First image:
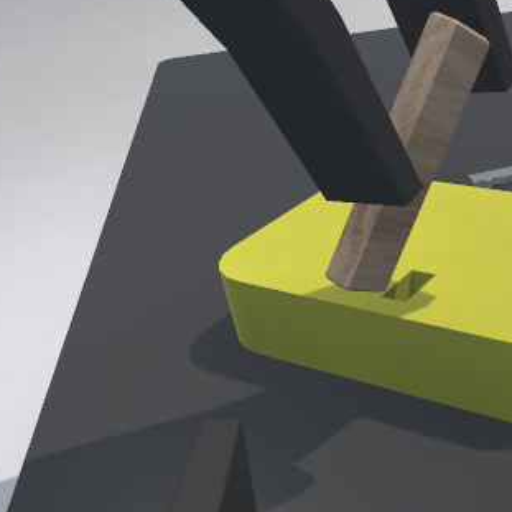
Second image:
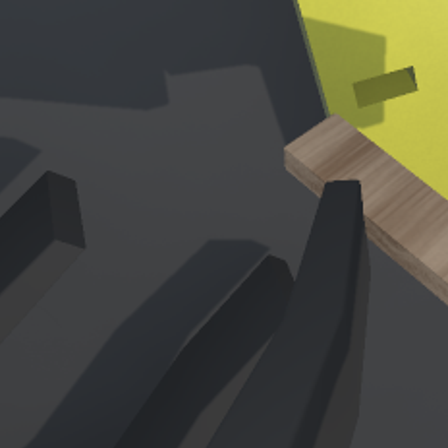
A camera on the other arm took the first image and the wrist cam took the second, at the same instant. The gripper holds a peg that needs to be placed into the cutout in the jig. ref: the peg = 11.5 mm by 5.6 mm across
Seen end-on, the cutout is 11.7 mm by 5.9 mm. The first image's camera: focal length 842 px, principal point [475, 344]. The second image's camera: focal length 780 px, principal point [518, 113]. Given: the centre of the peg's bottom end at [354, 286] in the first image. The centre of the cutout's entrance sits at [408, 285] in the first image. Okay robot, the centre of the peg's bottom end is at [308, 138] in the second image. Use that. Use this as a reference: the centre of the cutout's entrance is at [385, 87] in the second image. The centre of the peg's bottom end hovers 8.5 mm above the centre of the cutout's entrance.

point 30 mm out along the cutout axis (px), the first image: [388, 141]
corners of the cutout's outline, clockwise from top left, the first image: [380, 296], [411, 269], [436, 274], [405, 302]
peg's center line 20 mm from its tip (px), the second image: [392, 206]
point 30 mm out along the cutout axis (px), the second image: [435, 187]
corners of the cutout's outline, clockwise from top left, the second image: [352, 83], [413, 65], [418, 90], [358, 108]
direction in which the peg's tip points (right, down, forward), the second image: [-0.78, -0.55, 0.32]
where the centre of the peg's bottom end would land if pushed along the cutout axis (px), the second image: [299, 111]
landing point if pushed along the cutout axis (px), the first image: [362, 325]
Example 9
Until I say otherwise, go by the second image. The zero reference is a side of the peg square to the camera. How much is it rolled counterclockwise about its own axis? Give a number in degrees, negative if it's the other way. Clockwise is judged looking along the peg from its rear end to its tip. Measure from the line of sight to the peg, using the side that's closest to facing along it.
-29
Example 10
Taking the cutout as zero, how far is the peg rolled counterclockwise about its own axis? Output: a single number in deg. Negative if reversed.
-6
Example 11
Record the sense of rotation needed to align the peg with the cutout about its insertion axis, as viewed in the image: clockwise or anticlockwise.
anticlockwise
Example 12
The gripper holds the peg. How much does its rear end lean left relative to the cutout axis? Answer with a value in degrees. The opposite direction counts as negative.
-26
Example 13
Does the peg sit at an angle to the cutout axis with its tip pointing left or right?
left
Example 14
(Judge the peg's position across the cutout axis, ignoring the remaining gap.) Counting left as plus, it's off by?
16 mm
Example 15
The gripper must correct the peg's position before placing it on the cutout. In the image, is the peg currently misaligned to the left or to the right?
To the left
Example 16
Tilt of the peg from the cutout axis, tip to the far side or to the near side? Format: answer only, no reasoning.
near side
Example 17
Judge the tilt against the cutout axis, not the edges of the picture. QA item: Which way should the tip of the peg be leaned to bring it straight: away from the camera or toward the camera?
The tip should be leaned 22° away from the camera.
